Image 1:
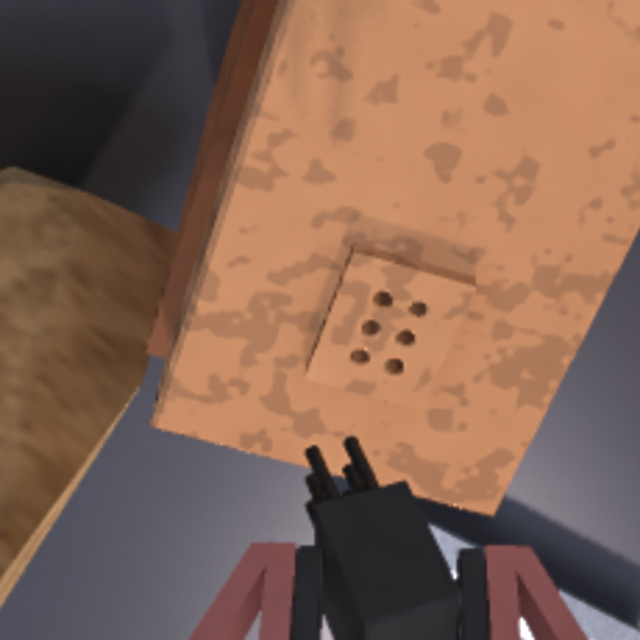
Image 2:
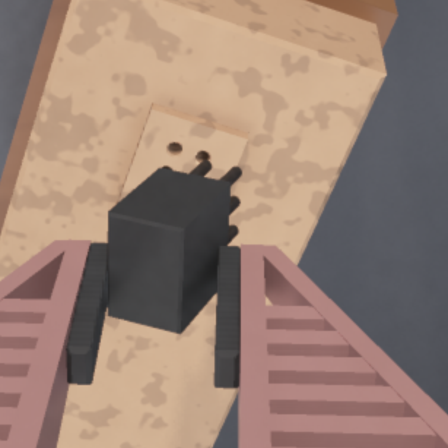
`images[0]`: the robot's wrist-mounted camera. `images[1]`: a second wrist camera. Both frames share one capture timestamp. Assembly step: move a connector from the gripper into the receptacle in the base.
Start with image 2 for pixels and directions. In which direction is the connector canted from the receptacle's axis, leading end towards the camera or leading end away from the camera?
away
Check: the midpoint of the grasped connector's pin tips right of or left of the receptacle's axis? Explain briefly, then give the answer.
Leading end at (219, 198), receptacle at (179, 177)
Gap along the axis ≈ 13.3 mm
Pushed straight in, it lands at (222, 138)
Its miss has a component of 39.7 px right
Scale that way ≈ 8.36 px/mm
Offset = 39.7 / 8.36 = 4.7 mm
Answer: right
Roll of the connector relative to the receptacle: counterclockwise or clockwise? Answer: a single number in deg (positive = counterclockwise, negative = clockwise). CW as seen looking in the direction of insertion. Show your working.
Across its leading end, its midline runs from (201, 194) to (238, 202)
Matched to the receptacle, that would run from (202, 188) to (237, 207)
So it's rolled about 18° counterclockwise
Answer: 18
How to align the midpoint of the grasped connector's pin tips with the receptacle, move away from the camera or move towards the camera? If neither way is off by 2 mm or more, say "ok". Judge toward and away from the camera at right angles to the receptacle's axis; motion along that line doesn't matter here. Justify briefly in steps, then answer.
Image 2: leading end at (219, 198), receptacle at (179, 177)
Image 1: leading end at (330, 473), receptacle at (388, 334)
Let g be the gap along the axis, d the offset away from image 2's camera, and s the offset to the right in image 2
s ≈ 4.7 mm
In image 2 it looks 1.9 mm out along the axis: 0.52 g + 0.85 d - 0.03 s = 1.9
In image 1 it looks 12.3 mm out along the axis: 0.59 g - 0.81 d - 0.04 s = 12.3
Solving: g = 13.3 mm, d = -5.7 mm
Answer: away
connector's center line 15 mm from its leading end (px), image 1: (391, 608)
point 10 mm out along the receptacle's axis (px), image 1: (388, 400)
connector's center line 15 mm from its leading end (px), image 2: (163, 255)
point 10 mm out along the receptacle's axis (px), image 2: (175, 223)
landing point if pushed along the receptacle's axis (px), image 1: (336, 380)
